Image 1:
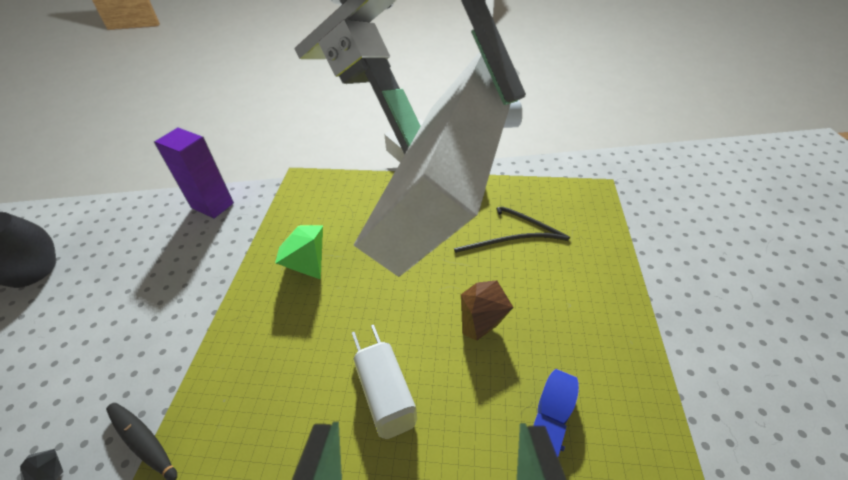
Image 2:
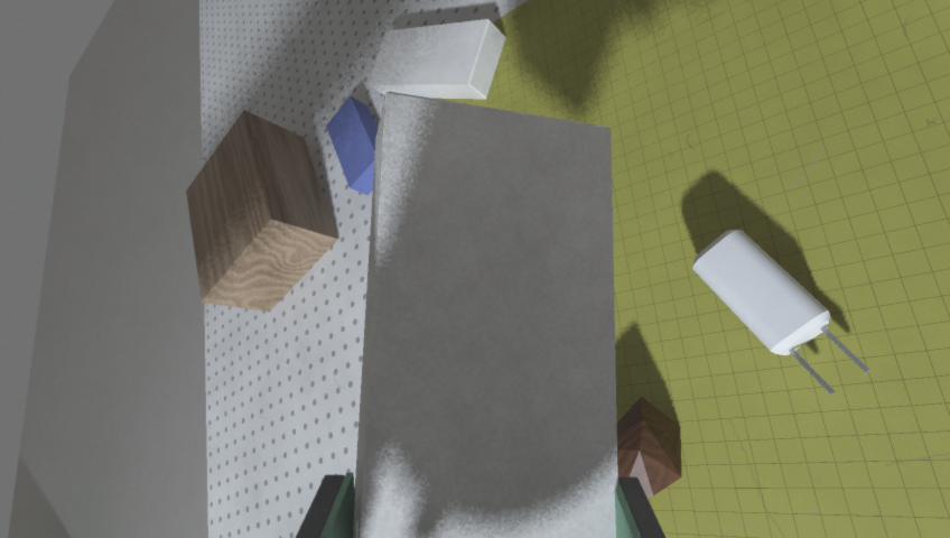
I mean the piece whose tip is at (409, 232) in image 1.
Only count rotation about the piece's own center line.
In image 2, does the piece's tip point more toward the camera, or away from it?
away

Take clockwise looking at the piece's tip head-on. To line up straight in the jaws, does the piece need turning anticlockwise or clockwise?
clockwise
